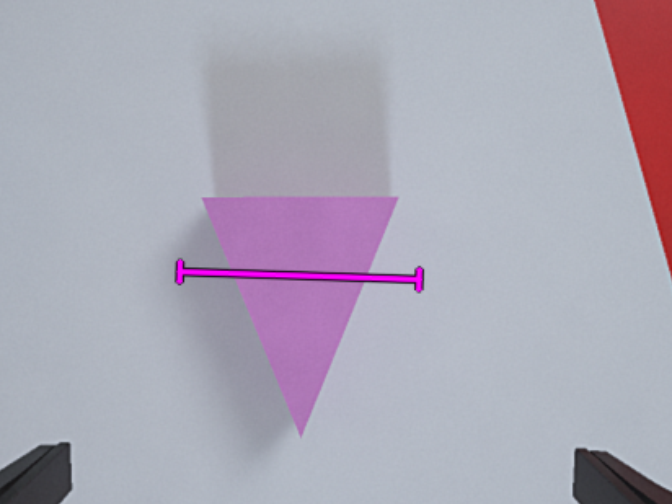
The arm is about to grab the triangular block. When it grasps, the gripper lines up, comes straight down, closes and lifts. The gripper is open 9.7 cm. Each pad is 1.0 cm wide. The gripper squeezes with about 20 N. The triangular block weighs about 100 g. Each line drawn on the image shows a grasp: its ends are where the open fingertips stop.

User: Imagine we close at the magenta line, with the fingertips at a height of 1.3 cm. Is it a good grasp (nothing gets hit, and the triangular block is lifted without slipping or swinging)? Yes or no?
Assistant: Yes
